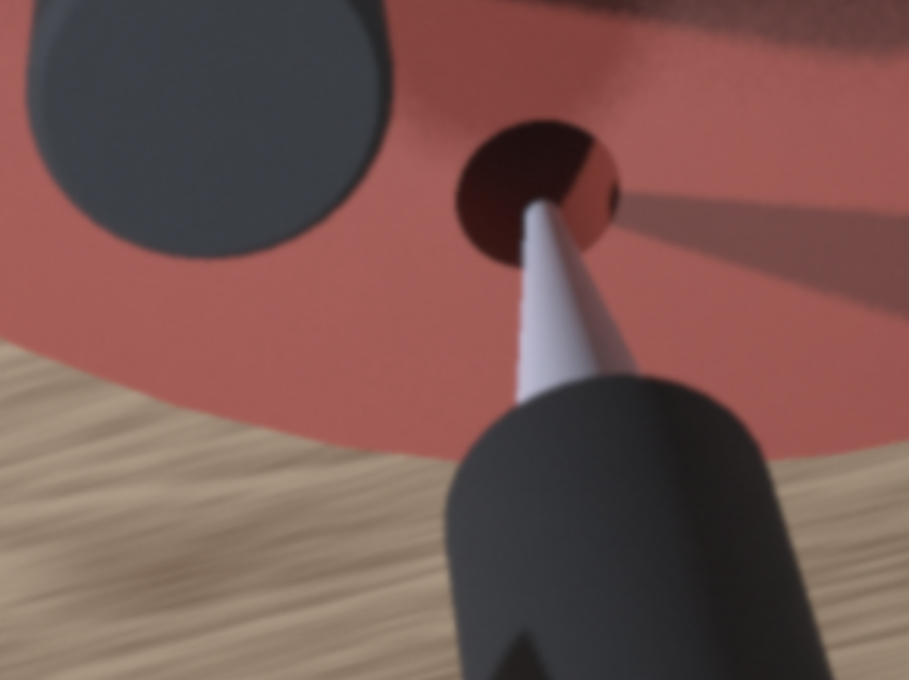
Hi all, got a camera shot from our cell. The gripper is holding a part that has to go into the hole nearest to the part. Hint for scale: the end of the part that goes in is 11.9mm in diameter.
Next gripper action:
It's lined up and straight, so slide it straight in.
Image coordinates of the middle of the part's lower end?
(542, 216)
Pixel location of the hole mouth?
(537, 195)
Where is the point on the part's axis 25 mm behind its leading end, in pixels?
(578, 382)
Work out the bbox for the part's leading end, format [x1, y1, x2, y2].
[527, 202, 558, 230]
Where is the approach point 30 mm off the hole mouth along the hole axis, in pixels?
(582, 393)
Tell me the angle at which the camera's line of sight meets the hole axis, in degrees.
27
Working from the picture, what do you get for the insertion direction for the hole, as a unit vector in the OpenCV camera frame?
[0.03, -0.61, 0.79]
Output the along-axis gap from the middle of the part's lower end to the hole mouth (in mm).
3.9
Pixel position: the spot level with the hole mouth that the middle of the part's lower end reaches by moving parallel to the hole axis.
(537, 193)
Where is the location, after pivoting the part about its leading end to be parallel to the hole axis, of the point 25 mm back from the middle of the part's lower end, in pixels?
(580, 383)
